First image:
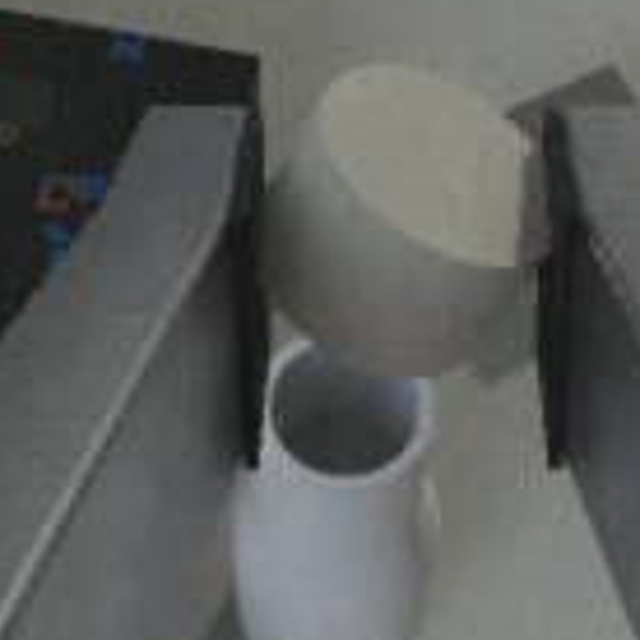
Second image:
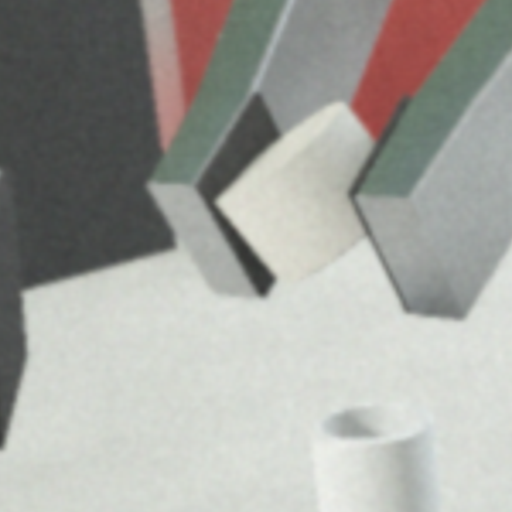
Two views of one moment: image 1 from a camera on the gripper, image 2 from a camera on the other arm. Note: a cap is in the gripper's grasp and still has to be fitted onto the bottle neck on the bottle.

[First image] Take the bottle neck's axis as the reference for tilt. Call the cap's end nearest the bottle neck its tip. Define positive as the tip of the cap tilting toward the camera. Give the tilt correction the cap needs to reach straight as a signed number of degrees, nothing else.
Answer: -21
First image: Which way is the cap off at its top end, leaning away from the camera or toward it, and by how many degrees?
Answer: Away from the camera, 21°
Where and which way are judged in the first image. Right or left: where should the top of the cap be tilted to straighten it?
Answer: left
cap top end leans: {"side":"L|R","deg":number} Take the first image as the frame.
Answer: {"side":"R","deg":24}
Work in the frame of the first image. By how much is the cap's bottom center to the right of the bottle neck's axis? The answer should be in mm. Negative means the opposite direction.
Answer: 0.8
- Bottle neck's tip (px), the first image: (344, 407)
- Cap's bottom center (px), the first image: (363, 278)
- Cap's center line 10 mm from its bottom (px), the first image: (418, 199)
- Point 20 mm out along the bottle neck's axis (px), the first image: (350, 318)
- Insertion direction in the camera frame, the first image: [-0.05, 0.45, 0.89]
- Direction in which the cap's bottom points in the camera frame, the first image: [-0.46, 0.65, 0.61]
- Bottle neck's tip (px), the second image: (370, 421)
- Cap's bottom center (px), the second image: (343, 233)
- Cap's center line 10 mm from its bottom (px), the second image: (299, 178)
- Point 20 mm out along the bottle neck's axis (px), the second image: (355, 287)
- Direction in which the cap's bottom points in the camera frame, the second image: [0.62, 0.76, 0.21]
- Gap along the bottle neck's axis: 27.9 mm
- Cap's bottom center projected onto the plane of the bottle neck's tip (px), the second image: (365, 420)
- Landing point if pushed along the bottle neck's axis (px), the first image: (353, 407)
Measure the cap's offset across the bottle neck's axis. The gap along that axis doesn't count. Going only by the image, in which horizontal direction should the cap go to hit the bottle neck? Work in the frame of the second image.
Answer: Rightward
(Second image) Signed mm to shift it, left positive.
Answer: -0.7 mm
